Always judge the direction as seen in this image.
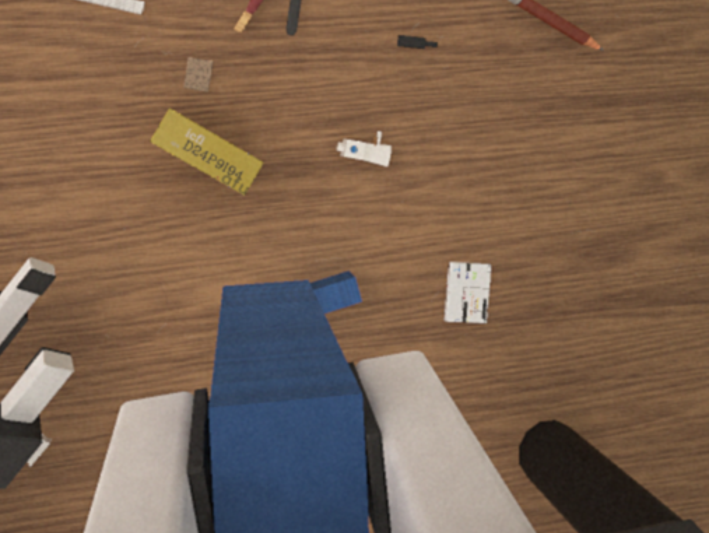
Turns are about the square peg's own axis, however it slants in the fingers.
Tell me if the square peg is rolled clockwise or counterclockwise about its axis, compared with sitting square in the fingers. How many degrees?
clockwise, 5°
